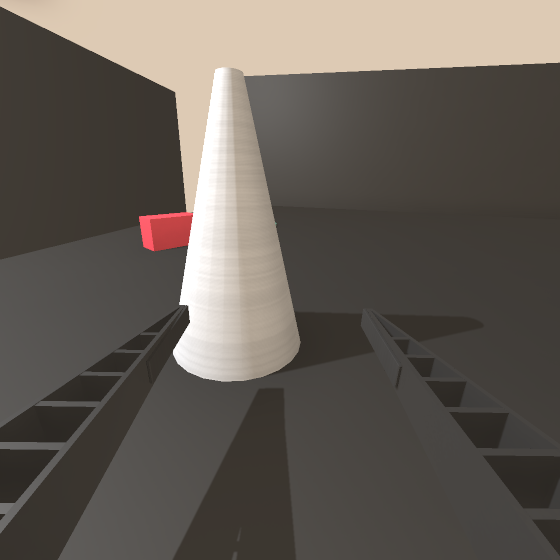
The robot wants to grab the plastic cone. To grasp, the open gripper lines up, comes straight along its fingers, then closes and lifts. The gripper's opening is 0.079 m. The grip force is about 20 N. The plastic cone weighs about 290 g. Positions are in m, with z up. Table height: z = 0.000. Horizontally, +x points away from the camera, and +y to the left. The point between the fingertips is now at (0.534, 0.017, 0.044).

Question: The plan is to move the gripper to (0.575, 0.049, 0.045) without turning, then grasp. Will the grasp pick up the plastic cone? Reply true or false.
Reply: true

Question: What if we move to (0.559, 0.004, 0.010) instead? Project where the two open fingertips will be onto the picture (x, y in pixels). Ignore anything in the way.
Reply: (231, 346) and (366, 348)

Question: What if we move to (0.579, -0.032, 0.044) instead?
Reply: (292, 280) and (421, 283)
